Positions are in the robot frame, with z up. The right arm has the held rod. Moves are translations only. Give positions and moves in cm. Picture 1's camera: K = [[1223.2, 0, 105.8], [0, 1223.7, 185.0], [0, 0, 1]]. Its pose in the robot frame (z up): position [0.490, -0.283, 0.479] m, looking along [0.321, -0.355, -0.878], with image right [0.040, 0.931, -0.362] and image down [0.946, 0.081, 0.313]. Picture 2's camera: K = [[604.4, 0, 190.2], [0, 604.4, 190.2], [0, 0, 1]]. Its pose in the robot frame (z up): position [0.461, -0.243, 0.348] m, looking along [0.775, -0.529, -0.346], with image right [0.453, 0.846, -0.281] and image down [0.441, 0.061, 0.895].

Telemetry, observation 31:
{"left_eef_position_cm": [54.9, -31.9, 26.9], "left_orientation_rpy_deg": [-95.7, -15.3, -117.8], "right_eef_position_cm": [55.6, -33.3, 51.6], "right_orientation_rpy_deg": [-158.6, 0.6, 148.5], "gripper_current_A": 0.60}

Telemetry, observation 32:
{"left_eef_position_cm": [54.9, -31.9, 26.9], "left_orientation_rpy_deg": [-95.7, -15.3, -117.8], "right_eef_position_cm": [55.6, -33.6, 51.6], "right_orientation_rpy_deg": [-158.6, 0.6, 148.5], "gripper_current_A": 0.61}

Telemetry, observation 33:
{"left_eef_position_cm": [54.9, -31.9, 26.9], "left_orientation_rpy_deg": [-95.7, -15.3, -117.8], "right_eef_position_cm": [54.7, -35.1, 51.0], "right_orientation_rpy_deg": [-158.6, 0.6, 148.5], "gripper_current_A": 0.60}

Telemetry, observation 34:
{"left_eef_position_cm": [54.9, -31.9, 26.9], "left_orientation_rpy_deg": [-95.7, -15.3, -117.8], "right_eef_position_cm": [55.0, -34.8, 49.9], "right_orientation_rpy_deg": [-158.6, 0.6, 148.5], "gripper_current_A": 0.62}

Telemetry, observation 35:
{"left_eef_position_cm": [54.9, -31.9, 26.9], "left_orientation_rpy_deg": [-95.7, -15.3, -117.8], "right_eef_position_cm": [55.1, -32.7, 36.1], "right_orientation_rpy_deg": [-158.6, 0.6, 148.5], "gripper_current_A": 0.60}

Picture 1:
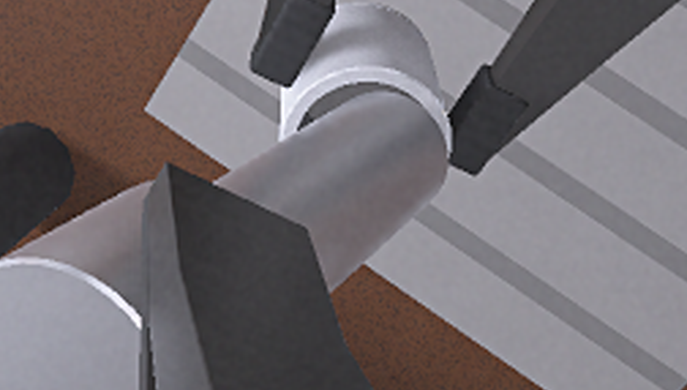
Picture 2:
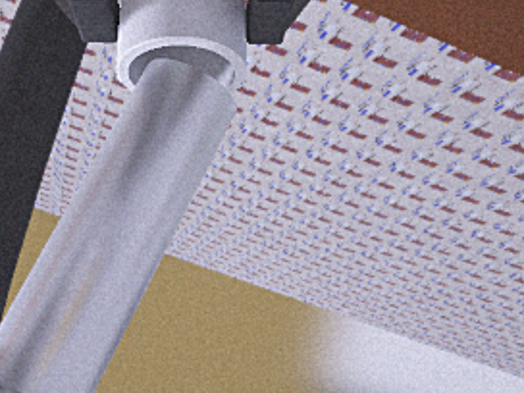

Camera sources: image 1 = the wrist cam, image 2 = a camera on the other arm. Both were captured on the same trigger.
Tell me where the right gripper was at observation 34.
[55.0, -34.8, 49.9]
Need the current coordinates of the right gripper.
[55.1, -32.7, 36.1]
